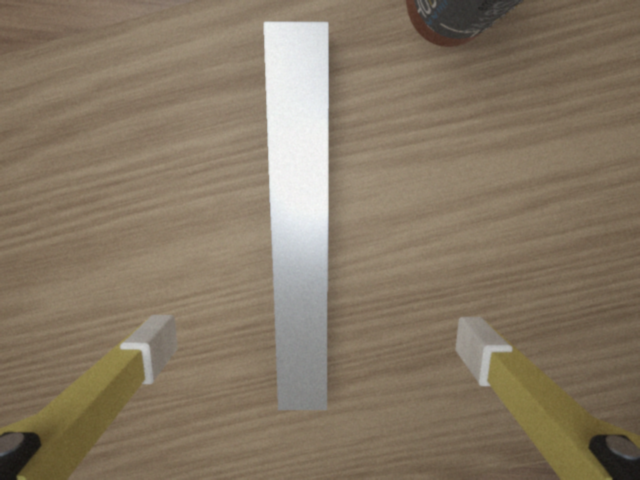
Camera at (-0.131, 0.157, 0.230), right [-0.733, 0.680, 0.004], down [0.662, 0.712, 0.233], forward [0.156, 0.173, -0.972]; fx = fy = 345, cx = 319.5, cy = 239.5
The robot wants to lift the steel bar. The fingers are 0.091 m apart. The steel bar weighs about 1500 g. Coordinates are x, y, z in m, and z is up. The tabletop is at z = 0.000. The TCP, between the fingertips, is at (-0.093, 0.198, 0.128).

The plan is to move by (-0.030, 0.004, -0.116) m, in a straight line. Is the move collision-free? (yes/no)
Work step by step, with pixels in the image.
Path of the gripper's tip: (317, 333) to (356, 218)
Height above the table: 0.128 m to 0.012 m
After 0.110 m, a finger hits the steel bar at (271, 232).
Answer: no

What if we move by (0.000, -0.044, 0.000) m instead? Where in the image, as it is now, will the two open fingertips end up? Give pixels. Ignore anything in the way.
(66, 234) and (367, 236)

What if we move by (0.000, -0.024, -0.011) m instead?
(137, 269) and (401, 271)

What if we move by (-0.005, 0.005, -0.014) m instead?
(212, 314) and (461, 316)

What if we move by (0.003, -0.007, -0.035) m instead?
(193, 285) and (409, 287)
